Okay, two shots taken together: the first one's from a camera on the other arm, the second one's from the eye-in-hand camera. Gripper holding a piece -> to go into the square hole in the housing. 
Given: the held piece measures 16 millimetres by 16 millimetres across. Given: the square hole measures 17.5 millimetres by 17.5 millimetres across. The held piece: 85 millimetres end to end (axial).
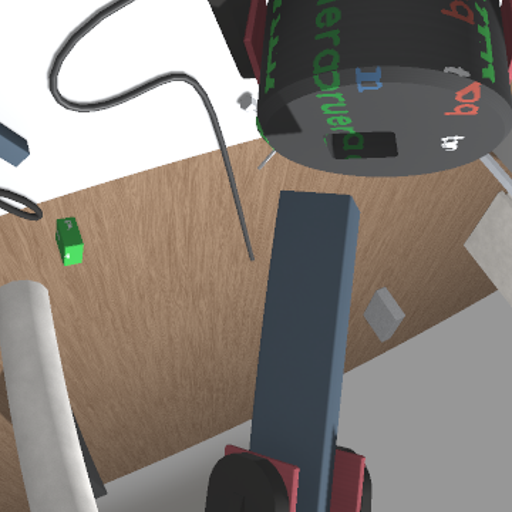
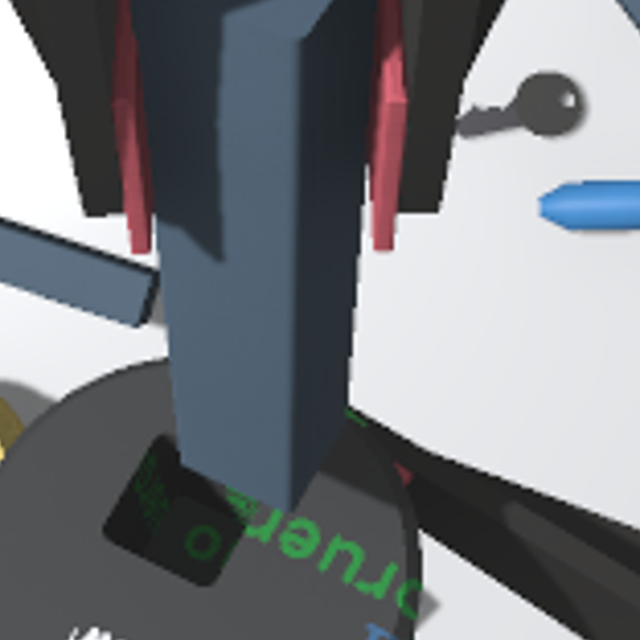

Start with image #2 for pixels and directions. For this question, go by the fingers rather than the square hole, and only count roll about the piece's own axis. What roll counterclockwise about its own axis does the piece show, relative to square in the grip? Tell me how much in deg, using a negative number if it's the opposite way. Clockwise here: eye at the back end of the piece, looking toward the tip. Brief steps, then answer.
Across its tip, its midline runs from x=208, y=412 to x=321, y=465
Square in the fingers, that would run from x=200, y=439 to x=327, y=438
So it's rolled about 28° clockwise
Answer: -28

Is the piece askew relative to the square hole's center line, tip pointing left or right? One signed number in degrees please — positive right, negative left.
-3

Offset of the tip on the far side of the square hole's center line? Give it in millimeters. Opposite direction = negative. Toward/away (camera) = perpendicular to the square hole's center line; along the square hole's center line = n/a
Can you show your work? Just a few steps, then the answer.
Image #2: tip at x=264, y=438, square hole at x=184, y=508
Image #1: tip at x=321, y=202, square hole at x=361, y=146
Let g be the gap along the axis, d the offset away from image #2's camera, and s the offset to the right in image #2
s ≈ 11.9 mm
In image #2 it looks 5.8 mm out along the axis: 0.35 g + 0.93 d - 0.07 s = 5.8
In image #1 it looks 12.8 mm out along the axis: 0.93 g + 0.27 d - 0.26 s = 12.8
Solving: g = 16.9 mm, d = 0.8 mm
Answer: +0.8

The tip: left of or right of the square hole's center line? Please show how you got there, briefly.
Tip at x=264, y=438, square hole at x=184, y=508
Gap along the axis ≈ 16.8 mm
Pushed straight in, it lands at x=270, y=486
Its miss has a component of 88.3 px right
Scale that way ≈ 7.41 px/mm
Offset = 88.3 / 7.41 = 11.9 mm
Answer: Right

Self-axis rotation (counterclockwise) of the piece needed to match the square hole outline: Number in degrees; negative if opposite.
0

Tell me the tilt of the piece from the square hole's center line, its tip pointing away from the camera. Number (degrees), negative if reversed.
-5

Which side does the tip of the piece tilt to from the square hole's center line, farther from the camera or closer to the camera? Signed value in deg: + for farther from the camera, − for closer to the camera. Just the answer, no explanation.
-5

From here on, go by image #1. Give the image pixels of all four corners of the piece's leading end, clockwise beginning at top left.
x=279, y=189, x=351, y=194, x=360, y=213, x=296, y=208

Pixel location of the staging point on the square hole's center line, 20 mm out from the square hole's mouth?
x=361, y=223

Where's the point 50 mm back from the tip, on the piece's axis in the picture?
x=296, y=423

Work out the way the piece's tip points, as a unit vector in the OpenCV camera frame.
[0.09, -0.96, 0.26]

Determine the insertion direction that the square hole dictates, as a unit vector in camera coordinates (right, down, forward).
[-0.01, -0.96, 0.28]

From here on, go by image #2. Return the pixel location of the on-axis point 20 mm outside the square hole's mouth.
x=169, y=453

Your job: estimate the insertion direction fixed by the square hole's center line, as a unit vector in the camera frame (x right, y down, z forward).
[0.07, 0.29, 0.95]

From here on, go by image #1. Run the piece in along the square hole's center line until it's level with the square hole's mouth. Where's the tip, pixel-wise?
x=323, y=134
